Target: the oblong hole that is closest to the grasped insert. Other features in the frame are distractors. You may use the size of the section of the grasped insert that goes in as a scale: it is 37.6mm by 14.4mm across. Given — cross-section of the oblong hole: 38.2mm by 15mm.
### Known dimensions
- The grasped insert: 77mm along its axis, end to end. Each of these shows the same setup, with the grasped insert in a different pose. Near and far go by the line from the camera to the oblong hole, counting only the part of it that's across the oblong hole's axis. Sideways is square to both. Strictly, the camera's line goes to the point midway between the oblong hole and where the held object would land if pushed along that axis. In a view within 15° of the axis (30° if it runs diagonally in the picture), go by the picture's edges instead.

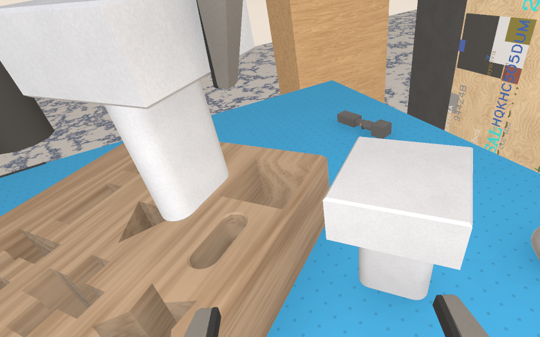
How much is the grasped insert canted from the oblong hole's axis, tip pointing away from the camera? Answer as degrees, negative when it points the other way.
1
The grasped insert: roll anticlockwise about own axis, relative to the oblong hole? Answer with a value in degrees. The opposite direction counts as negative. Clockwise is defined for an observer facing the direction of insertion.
0
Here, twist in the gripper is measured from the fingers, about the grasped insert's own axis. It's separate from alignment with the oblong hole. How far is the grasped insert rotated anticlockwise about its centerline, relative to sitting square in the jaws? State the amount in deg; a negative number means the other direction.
0

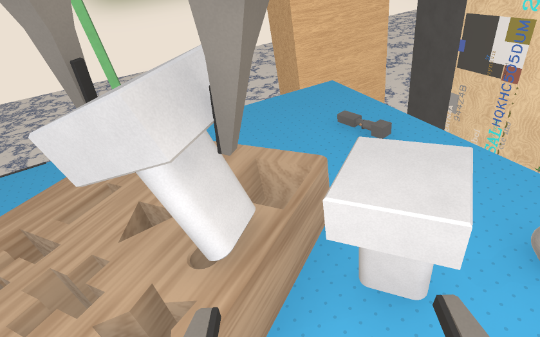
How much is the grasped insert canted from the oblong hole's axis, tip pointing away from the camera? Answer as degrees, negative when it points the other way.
-11
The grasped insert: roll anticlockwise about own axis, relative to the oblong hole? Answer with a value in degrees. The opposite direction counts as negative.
6
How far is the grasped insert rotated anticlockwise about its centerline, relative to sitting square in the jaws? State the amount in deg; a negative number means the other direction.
0

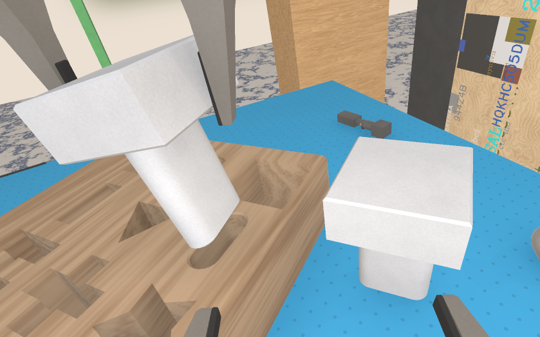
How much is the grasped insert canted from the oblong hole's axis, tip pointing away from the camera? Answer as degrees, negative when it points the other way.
-8
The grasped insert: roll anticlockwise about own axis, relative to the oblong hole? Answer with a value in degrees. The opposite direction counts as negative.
8
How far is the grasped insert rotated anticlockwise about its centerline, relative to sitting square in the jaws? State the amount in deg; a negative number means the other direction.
-8

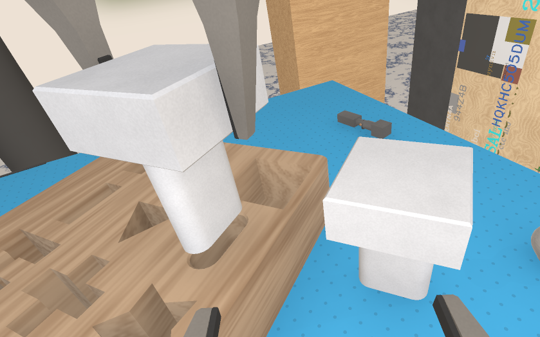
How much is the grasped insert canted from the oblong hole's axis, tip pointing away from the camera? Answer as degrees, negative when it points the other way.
0
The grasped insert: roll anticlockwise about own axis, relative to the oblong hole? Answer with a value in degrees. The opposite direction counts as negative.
0
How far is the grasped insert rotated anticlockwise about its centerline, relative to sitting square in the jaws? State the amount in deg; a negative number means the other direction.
0

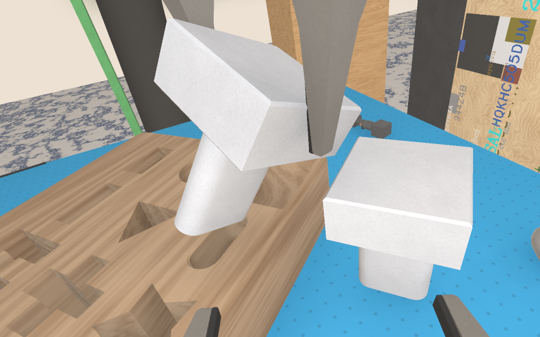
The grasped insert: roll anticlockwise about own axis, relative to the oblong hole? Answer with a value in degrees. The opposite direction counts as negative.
-19
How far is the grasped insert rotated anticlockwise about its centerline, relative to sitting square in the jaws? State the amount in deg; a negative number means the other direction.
9

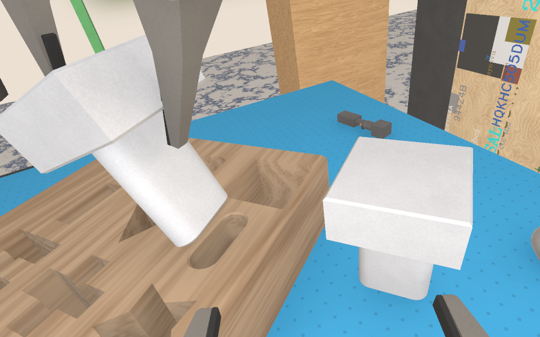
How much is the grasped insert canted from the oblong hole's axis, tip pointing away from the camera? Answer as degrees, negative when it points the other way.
-14
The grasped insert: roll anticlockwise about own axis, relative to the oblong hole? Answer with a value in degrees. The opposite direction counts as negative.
4
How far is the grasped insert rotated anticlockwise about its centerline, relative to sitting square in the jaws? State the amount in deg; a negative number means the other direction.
7
